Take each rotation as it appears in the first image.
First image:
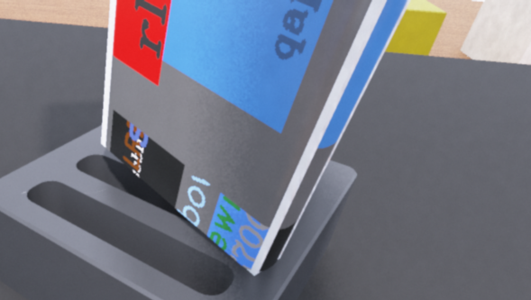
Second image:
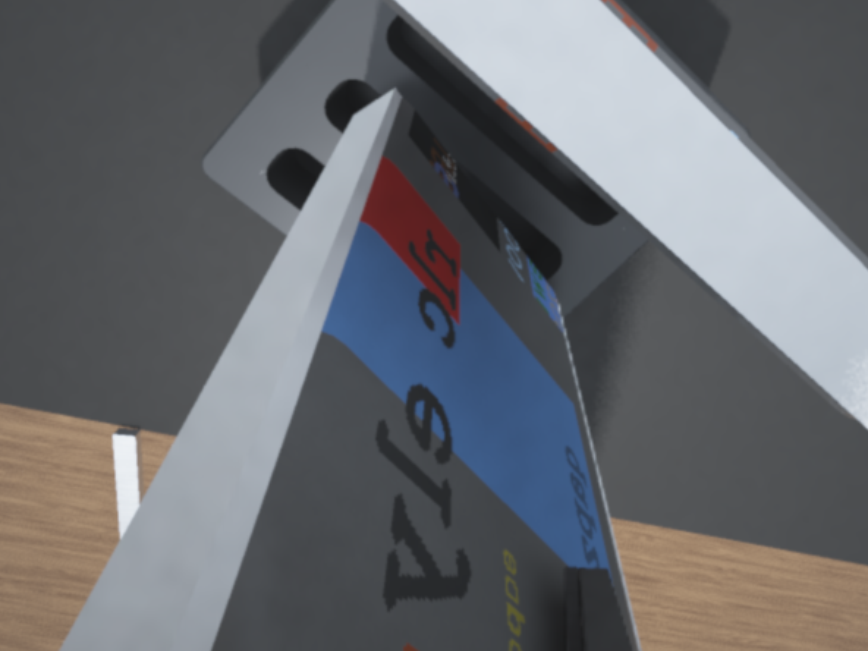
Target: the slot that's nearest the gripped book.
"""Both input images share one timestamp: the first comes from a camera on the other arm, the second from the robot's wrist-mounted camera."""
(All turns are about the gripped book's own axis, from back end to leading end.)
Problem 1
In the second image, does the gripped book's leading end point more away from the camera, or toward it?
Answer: Away
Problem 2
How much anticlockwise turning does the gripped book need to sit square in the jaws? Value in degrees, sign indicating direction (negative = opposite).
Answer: -31
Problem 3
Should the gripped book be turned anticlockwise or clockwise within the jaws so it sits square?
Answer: Clockwise
